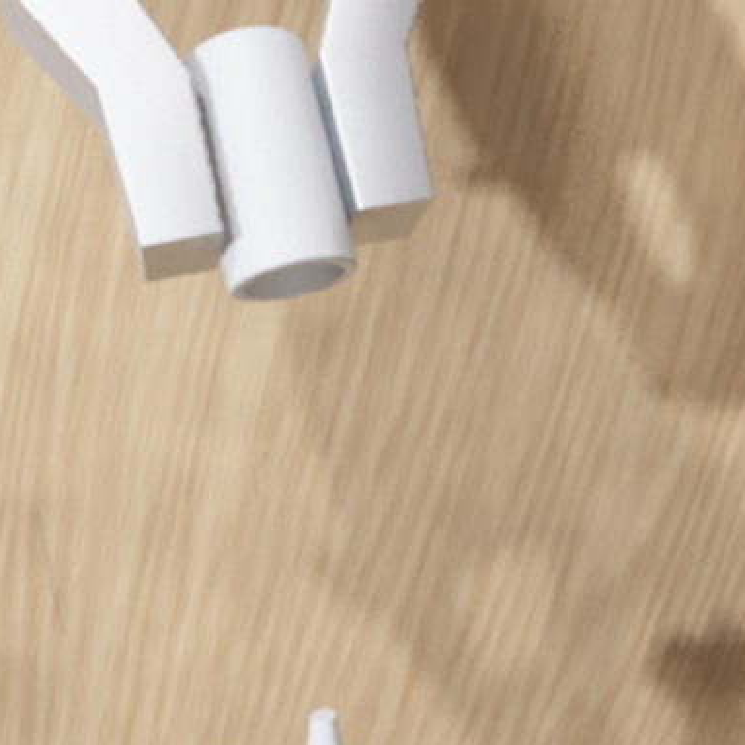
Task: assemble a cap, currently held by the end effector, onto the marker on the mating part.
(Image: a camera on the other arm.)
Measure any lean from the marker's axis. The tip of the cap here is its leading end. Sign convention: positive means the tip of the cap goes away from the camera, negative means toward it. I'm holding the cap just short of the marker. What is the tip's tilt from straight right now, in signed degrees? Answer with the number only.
-20

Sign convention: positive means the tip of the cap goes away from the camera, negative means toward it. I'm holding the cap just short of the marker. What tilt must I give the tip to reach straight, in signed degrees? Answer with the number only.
20

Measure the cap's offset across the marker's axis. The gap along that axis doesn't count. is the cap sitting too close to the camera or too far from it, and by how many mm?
too far from the camera, 2.9 mm

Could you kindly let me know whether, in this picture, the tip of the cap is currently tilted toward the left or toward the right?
The tip is tilted toward the right.

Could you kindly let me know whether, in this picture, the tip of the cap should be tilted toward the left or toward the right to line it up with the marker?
The tip should be tilted toward the left.

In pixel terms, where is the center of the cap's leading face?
(293, 281)

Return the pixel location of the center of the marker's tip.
(323, 714)

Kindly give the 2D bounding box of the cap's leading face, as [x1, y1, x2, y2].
[229, 258, 358, 303]

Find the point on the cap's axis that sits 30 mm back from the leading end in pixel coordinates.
(247, 75)

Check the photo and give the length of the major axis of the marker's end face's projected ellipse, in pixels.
24 px

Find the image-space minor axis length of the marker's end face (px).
12 px

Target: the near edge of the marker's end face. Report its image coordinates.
(324, 720)

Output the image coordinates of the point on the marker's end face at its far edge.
(323, 709)

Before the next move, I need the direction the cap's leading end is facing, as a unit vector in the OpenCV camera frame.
[0.22, 0.97, -0.10]

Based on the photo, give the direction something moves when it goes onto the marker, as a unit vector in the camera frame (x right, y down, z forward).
[0.06, 0.97, 0.24]

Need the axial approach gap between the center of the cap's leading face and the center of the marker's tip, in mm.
58.9 mm

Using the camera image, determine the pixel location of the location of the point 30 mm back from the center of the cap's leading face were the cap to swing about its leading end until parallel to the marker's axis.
(280, 45)

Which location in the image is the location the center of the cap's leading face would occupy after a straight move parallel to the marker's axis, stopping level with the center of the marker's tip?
(321, 704)
